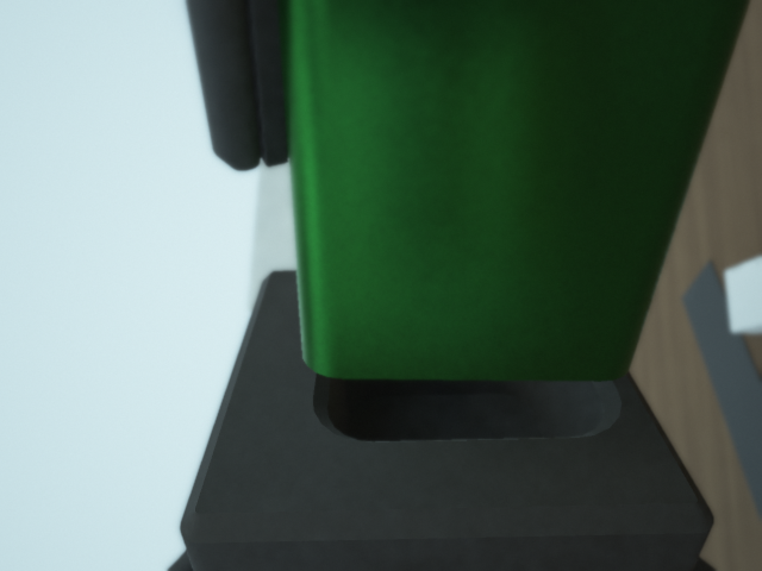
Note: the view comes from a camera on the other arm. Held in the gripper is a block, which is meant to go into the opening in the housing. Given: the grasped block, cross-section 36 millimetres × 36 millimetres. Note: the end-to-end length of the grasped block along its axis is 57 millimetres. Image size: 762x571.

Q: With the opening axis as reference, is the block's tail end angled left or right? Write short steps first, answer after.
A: Tip at [451, 287]
30 mm back along its center line: [476, 40]
If it were straight, that would be at [462, 40]
The difference has a component of 13.9 px right
At about 9.88 px/mm, that's 13.9 / 9.88 = 1.4 mm
Its tail end leans asin(1.4 / 30) = 3° that way, so its tip points left
Final answer: Right

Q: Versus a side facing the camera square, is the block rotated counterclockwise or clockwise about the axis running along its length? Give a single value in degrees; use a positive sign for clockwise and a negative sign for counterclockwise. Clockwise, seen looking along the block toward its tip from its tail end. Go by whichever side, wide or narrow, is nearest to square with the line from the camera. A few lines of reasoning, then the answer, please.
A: Across its tip, its midline runs from [313, 286] to [588, 289]
Square to the camera, that would run from [317, 274] to [594, 301]
So it's rolled about 9° counterclockwise
Final answer: -9

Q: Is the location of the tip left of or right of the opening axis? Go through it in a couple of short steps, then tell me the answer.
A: Tip at [451, 287], opening at [453, 338]
Gap along the axis ≈ 18.4 mm
Pushed straight in, it lands at [447, 392]
Its miss has a component of 4.1 px left
Scale that way ≈ 6.4 px/mm
Offset = 4.1 / 6.4 = 0.6 mm
Final answer: Left

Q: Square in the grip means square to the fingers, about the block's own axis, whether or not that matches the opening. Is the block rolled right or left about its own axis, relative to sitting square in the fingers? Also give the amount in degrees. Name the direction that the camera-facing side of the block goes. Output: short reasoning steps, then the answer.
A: Across its tip, its midline runs from [313, 286] to [588, 289]
Square in the fingers, that would run from [322, 320] to [559, 260]
So it's rolled about 25° left
Final answer: Left, 25°

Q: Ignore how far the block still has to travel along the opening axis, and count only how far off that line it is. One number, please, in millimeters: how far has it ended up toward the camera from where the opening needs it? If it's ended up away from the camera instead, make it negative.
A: +13.4 mm

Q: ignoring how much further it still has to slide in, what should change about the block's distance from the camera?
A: make it farther

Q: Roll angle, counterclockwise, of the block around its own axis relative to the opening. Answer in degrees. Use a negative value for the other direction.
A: 0

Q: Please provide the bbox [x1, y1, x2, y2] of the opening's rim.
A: [322, 273, 621, 432]

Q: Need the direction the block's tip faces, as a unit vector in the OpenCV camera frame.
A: [-0.01, 0.85, 0.52]
